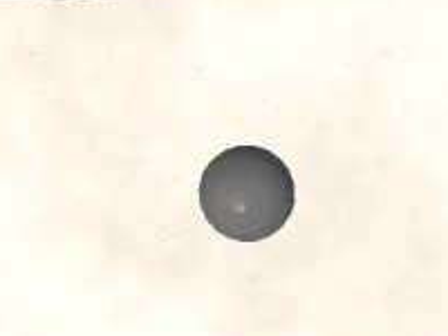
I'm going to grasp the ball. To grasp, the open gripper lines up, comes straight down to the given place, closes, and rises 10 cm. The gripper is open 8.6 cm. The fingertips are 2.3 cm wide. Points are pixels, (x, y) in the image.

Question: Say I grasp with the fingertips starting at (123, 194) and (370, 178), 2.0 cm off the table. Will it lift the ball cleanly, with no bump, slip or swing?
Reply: Yes.
